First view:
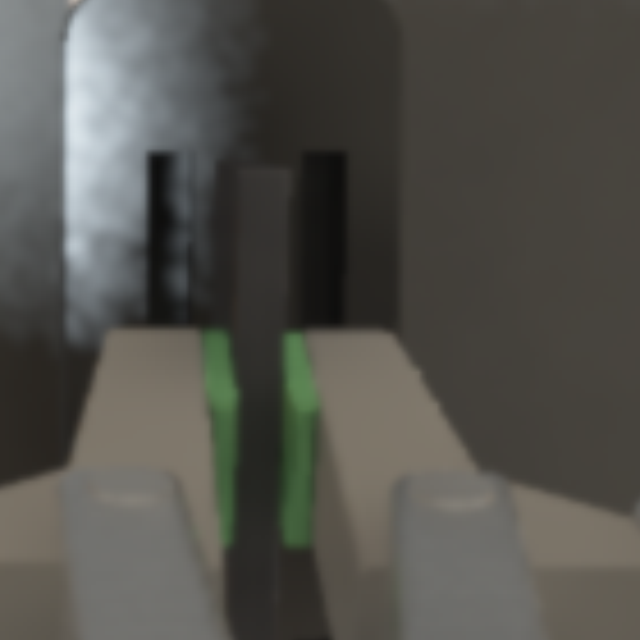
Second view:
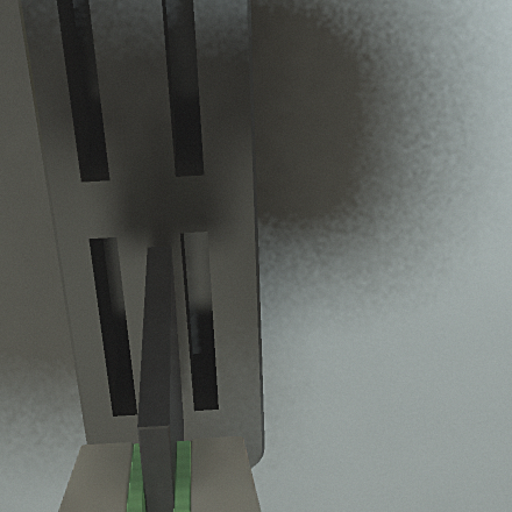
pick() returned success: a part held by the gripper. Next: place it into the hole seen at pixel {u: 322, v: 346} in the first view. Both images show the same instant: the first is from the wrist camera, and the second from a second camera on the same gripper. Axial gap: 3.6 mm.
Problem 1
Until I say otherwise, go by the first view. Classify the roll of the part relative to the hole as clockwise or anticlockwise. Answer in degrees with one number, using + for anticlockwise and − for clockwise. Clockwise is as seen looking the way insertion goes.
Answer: -1
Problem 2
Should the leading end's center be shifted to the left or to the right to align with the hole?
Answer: Right
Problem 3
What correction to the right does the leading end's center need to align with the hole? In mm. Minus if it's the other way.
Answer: +8
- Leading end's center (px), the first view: (230, 356)
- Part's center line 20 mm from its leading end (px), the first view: (242, 385)
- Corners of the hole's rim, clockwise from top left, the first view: (300, 151), (347, 151), (341, 537), (295, 537)
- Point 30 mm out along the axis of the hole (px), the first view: (359, 388)
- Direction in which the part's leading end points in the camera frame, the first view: [0.02, -0.03, 1.00]
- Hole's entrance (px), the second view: (114, 331)
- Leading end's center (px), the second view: (166, 339)
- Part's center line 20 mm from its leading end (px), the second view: (165, 427)
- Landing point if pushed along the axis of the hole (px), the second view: (166, 325)
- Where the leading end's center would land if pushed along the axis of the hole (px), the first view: (228, 351)
